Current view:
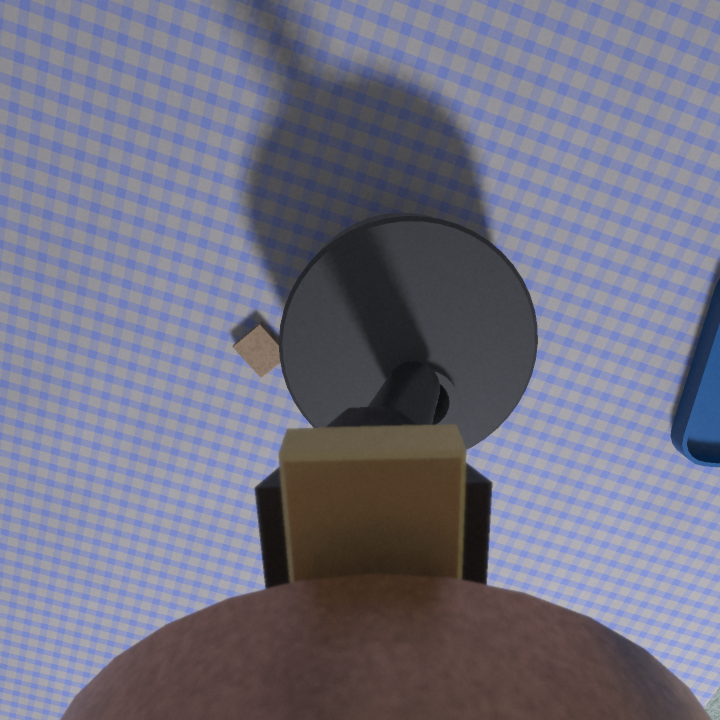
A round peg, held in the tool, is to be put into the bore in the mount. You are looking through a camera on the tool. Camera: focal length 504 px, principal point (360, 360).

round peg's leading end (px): (413, 387)
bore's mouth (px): (422, 403)
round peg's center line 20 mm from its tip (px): (407, 400)
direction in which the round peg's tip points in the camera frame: [0.22, -0.20, 0.96]
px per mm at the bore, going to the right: 2.3
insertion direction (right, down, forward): [0.01, -0.30, 0.95]
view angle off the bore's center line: 24°
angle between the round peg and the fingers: 13°
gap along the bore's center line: 4.6 mm
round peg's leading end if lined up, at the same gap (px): (423, 407)
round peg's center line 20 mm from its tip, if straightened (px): (418, 405)
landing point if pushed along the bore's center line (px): (412, 383)
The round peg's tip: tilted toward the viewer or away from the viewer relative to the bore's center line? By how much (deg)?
9° away
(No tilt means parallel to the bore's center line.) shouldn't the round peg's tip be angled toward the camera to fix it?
yes
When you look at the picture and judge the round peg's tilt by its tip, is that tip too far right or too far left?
The tip is too far right.
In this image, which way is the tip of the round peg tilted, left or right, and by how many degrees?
Right, 10 degrees
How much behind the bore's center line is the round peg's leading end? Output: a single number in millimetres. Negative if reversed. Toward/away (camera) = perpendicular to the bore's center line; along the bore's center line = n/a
-10.5
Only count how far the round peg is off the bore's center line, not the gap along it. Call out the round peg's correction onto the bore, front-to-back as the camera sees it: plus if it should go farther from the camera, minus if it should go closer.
+10.5 mm
